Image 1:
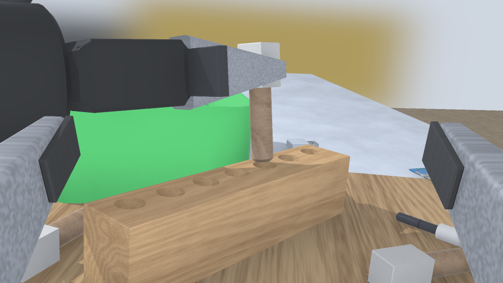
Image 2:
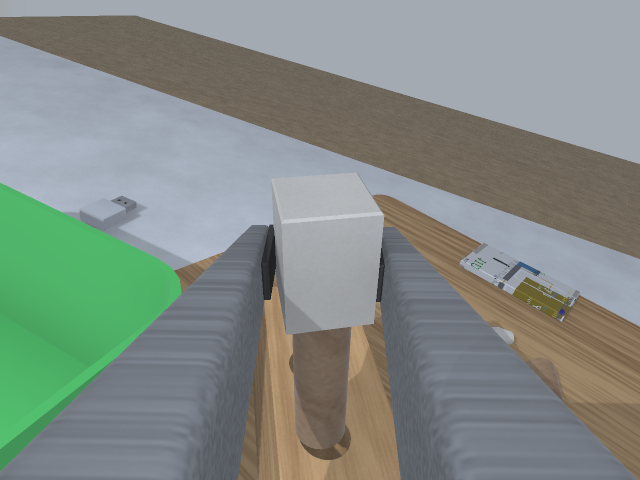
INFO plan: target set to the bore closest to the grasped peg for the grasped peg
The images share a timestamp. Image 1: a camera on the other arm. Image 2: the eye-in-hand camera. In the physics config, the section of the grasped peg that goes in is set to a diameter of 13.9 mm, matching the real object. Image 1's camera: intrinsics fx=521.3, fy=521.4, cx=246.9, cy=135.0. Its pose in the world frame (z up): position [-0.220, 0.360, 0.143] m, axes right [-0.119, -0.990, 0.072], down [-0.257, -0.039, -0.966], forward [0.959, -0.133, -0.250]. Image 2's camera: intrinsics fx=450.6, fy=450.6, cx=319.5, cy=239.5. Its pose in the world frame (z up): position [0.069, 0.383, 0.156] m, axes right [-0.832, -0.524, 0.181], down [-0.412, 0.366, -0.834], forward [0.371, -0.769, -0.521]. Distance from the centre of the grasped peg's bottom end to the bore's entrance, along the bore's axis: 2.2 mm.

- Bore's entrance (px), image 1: [264, 164]
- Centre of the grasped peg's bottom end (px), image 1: [262, 160]
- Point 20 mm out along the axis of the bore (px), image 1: [267, 134]
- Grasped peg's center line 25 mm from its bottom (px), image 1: [261, 121]
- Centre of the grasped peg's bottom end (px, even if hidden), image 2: [320, 430]
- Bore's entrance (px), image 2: [324, 434]
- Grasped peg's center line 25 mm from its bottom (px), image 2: [321, 368]
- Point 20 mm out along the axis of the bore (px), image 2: [339, 388]
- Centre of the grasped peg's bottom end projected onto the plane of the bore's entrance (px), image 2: [318, 435]
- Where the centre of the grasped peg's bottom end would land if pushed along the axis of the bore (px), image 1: [262, 164]
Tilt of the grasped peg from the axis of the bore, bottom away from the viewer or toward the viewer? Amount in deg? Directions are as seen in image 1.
7 deg toward
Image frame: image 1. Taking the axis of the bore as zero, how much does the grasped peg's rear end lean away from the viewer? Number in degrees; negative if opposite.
7
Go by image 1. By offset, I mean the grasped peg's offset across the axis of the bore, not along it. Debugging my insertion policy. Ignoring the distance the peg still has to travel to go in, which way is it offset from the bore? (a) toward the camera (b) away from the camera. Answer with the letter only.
b
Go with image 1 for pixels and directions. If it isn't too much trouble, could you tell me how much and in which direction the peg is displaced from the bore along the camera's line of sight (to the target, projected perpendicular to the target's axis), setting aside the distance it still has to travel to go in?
1.1 mm away from the camera
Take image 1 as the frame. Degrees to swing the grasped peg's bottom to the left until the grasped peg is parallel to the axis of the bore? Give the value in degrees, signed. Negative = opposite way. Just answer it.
7
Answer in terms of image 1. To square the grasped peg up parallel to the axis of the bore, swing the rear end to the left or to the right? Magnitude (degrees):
7 deg right
